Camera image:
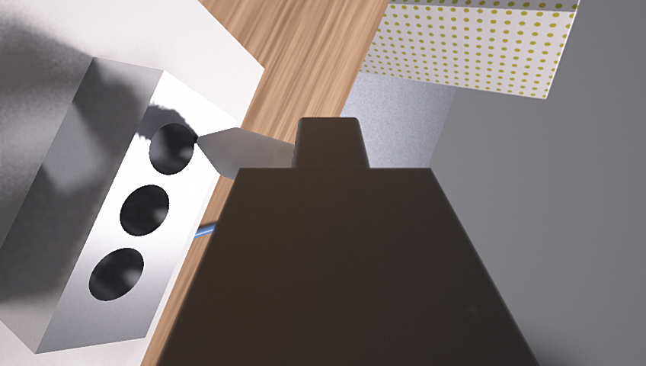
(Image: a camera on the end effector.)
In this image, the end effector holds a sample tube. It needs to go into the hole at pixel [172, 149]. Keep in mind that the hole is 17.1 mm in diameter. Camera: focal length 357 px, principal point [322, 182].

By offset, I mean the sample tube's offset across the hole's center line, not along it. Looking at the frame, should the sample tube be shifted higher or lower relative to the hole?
Lower
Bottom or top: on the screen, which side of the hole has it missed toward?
top
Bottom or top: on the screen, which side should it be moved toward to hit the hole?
bottom
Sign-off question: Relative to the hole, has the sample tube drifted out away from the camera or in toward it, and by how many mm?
Out away from the camera, 9 mm
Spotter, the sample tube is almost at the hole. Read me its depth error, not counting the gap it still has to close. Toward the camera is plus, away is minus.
-9 mm
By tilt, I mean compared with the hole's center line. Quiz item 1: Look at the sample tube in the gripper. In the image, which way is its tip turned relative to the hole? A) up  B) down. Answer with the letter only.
A
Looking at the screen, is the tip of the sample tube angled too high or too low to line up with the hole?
Too high
